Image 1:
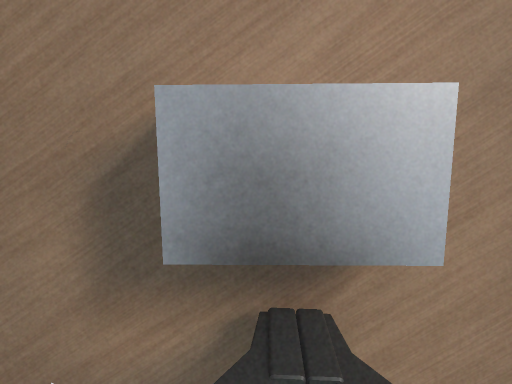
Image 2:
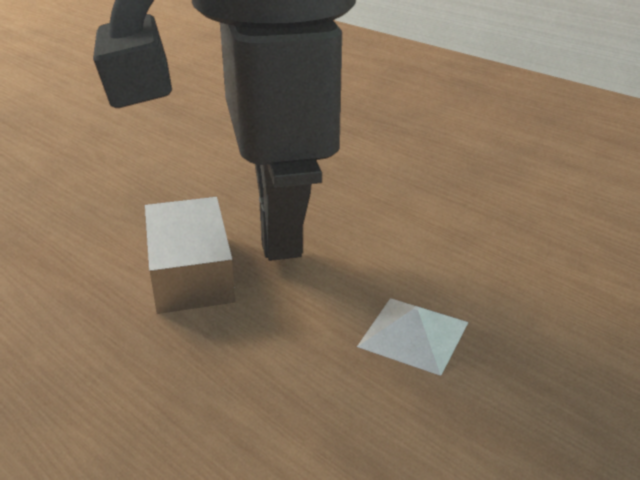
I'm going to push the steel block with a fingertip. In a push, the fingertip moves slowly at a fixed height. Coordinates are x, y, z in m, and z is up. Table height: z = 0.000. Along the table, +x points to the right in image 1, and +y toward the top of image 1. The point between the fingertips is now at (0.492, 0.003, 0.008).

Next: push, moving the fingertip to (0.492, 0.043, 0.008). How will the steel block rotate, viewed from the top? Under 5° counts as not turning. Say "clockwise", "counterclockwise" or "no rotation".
no rotation

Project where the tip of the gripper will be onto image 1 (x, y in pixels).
(297, 210)

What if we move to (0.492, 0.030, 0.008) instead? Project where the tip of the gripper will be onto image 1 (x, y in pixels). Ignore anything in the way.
(295, 254)
